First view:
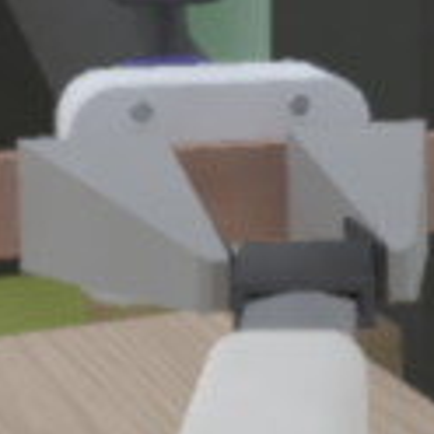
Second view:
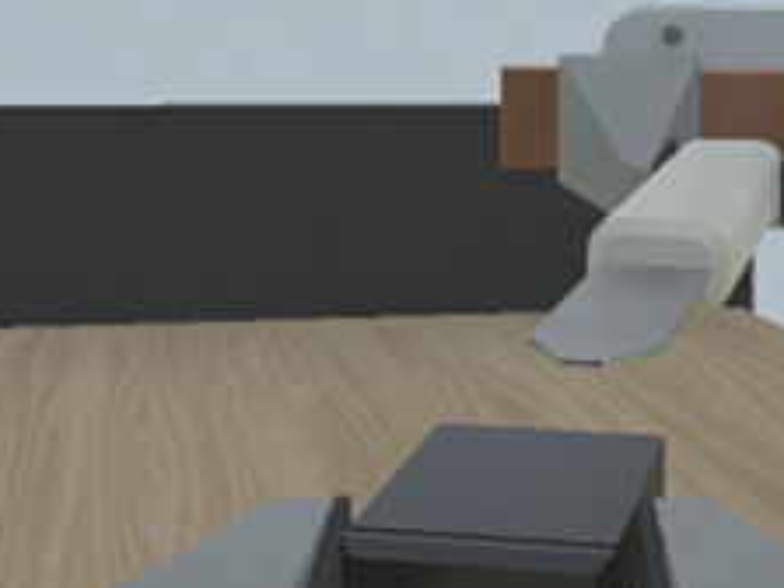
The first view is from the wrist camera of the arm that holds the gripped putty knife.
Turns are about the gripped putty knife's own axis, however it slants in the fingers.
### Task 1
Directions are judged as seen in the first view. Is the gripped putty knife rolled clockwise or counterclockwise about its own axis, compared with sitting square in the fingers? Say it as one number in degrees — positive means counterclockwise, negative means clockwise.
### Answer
0
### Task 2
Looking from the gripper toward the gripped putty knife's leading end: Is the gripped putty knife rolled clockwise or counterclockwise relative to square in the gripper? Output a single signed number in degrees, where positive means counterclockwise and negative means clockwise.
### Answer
0
